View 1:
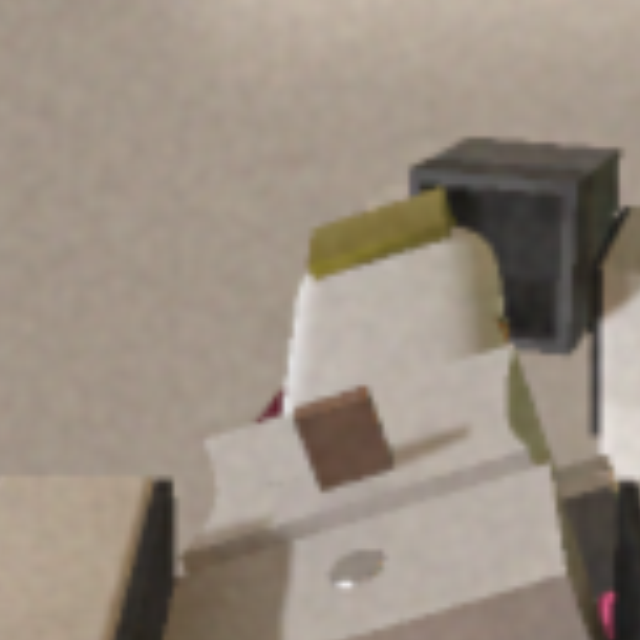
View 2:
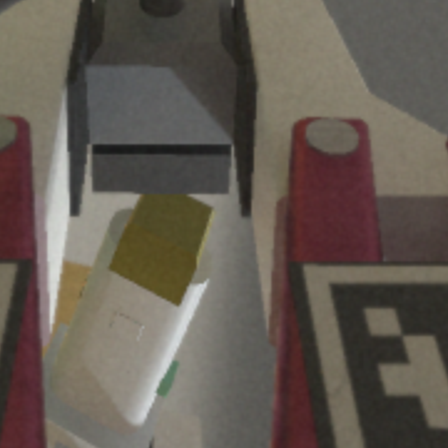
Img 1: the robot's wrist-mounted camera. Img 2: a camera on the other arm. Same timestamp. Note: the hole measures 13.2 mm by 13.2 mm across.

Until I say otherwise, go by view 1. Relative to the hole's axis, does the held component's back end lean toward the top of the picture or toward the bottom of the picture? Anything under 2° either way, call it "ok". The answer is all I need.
Down
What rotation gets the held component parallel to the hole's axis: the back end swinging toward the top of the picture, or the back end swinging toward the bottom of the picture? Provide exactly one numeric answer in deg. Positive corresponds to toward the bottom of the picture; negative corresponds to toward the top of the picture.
-10.6
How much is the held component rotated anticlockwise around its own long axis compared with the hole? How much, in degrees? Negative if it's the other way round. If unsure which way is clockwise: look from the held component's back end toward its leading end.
18.8
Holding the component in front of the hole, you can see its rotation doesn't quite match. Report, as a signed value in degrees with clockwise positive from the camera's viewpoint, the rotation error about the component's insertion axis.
-18.8 degrees
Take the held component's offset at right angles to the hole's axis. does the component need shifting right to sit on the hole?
yes
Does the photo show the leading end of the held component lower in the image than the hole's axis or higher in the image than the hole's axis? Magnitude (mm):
4.6 mm higher
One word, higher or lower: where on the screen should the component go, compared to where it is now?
lower
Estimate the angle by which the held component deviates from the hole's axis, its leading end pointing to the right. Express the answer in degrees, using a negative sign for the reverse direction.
-17.5
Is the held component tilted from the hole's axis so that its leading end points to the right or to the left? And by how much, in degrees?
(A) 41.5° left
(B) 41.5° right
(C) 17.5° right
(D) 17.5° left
D
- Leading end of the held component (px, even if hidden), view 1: x=398, y=263
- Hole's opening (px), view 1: x=488, y=261
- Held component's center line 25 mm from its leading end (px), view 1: x=398, y=397
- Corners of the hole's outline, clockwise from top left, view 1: x=426, y=189, x=556, y=201, x=550, y=334, x=422, y=320
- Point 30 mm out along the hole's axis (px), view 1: x=394, y=337
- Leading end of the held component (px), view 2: x=173, y=214
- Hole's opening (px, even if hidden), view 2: x=161, y=136
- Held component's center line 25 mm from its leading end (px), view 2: x=124, y=331
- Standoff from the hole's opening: 22.9 mm
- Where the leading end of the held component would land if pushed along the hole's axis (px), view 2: x=176, y=109
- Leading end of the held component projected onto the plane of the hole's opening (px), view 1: x=470, y=214
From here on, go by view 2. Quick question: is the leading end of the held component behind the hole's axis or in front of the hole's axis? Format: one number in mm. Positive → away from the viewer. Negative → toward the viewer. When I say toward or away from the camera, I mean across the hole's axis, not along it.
4.5
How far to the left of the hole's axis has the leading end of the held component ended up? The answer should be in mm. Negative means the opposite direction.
-2.0
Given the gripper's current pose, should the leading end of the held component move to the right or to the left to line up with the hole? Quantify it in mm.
2.0 mm left
